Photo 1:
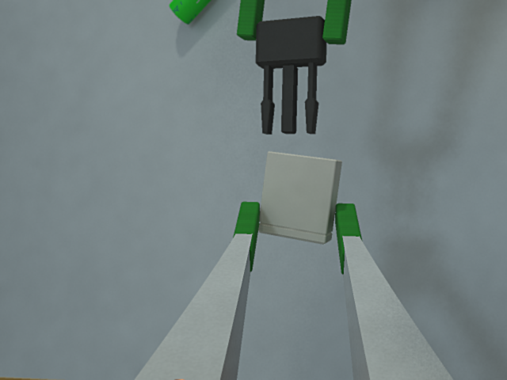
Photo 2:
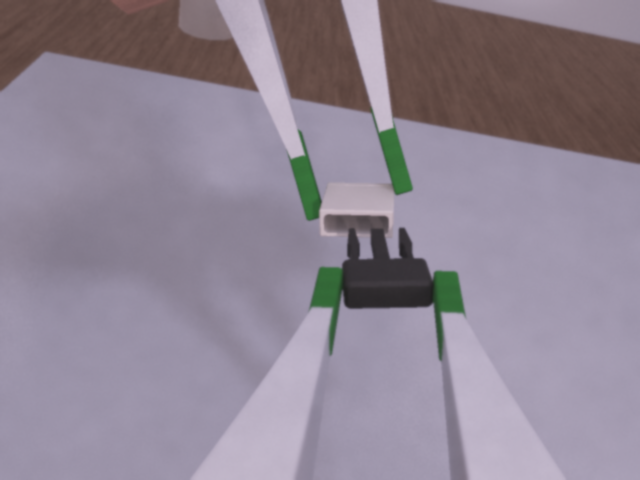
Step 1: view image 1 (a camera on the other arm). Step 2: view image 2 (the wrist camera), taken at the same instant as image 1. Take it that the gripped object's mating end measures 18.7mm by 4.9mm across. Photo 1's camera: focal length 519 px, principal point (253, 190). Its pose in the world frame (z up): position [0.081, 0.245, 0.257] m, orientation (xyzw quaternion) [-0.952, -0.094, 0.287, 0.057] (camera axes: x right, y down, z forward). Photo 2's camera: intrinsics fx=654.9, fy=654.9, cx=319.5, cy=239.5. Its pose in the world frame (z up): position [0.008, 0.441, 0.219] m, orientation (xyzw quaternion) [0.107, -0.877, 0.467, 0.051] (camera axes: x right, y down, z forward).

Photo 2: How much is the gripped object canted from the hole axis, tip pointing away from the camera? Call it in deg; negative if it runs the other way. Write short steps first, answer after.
Tip at (376, 235)
30 mm back along its center line: (386, 284)
If it were straight, that would be at (373, 281)
The difference has a component of 1.2 px away from the camera
At about 3.43 px/mm, that's 1.2 / 3.43 = 0.3 mm
Its rear end leans asin(0.3 / 30) = 1° that way, so its tip points towards the camera
Answer: -1

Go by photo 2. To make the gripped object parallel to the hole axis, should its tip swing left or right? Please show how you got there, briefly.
Tip at (376, 235)
30 mm back along its center line: (386, 284)
If it were straight, that would be at (373, 281)
The difference has a component of 13.5 px right
At about 3.88 px/mm, that's 13.5 / 3.88 = 3.5 mm
Its rear end leans asin(3.5 / 30) = 7° that way, so its tip points left
Answer: Right

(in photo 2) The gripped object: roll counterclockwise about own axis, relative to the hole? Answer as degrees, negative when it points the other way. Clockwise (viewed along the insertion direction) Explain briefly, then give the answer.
Across its tip, its midline runs from (348, 235) to (404, 234)
Matched to the hole, that would run from (348, 235) to (404, 234)
So it's rolled about 0°
Answer: 0
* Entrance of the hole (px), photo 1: (304, 155)
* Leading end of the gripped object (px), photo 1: (288, 133)
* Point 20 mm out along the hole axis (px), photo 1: (313, 93)
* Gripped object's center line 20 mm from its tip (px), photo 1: (290, 72)
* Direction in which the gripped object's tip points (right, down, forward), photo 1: [-0.02, 1.00, 0.02]
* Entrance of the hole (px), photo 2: (356, 224)
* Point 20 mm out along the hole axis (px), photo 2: (352, 251)
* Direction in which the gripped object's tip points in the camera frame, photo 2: [-0.01, -0.43, 0.90]
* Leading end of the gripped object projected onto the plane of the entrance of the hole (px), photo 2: (377, 226)
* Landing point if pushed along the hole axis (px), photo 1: (286, 153)

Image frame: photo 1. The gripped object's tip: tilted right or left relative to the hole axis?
Right

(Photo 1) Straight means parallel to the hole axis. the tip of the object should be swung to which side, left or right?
left

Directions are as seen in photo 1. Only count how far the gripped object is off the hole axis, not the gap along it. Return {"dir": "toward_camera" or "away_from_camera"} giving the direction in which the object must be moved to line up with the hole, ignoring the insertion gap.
{"dir": "toward_camera"}
